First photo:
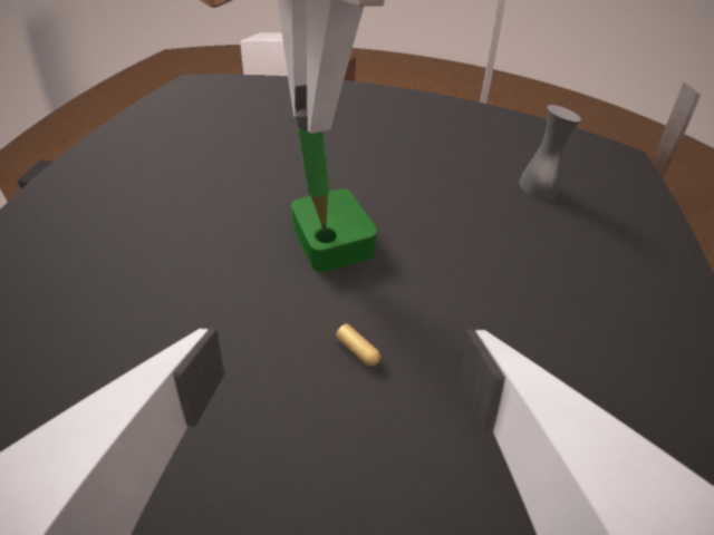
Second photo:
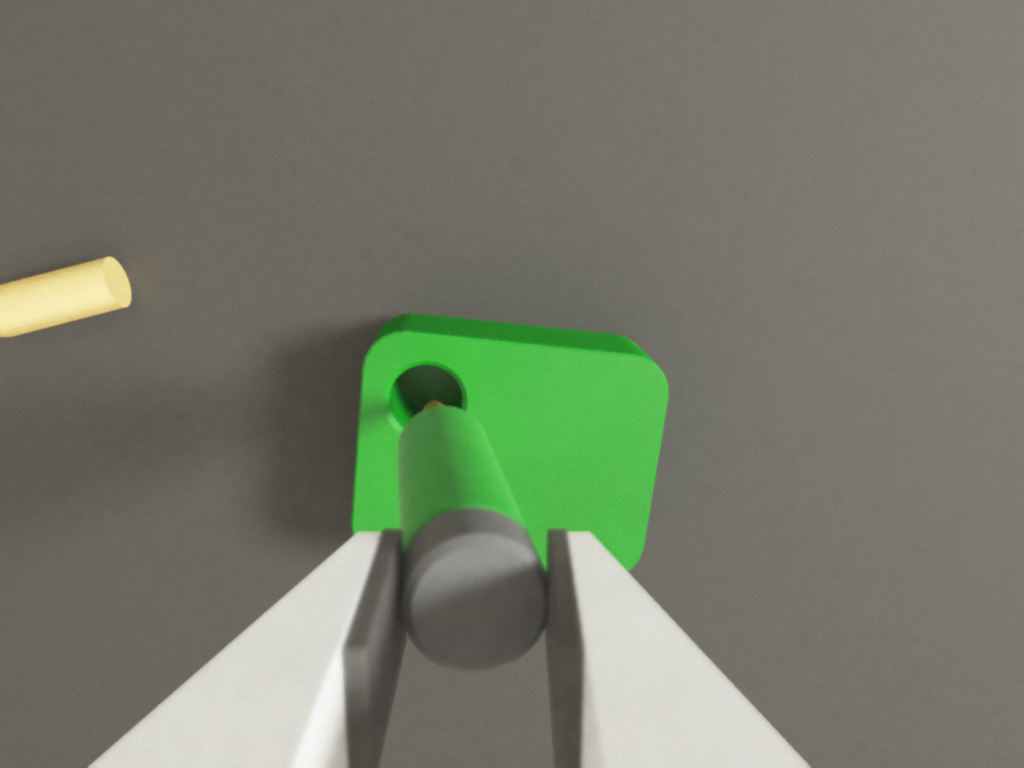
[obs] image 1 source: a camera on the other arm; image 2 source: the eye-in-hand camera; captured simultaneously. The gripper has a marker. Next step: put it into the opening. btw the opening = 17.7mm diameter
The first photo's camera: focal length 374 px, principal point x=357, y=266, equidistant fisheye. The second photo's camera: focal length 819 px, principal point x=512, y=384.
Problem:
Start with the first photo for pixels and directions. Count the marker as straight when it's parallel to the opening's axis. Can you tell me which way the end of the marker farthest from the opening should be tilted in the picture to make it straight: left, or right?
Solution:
Right
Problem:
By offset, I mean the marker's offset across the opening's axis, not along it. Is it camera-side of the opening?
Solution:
No.
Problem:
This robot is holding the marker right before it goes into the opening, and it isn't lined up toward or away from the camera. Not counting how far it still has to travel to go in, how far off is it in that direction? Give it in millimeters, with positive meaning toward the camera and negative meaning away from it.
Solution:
-1 mm
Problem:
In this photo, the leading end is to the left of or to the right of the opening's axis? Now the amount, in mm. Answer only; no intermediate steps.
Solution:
1 mm left
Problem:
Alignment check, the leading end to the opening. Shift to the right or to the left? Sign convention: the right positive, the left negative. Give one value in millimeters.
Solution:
1
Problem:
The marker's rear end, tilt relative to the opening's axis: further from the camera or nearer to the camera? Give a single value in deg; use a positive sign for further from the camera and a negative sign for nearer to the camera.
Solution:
3.8
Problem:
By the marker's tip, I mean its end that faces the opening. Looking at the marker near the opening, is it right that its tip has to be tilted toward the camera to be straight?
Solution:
No
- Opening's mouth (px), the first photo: x=326, y=235
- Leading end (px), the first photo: x=325, y=232
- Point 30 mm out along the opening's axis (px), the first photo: x=325, y=206
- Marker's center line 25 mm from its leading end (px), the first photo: x=321, y=207
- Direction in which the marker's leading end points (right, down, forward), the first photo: [0.06, 0.72, 0.69]
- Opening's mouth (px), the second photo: x=425, y=401
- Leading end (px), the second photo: x=432, y=402
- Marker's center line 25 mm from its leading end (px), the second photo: x=438, y=429
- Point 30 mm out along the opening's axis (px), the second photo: x=418, y=440
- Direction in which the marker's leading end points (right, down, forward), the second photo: [-0.14, -0.20, 0.97]
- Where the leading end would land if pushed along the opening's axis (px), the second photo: x=432, y=400
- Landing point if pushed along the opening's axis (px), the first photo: x=325, y=234
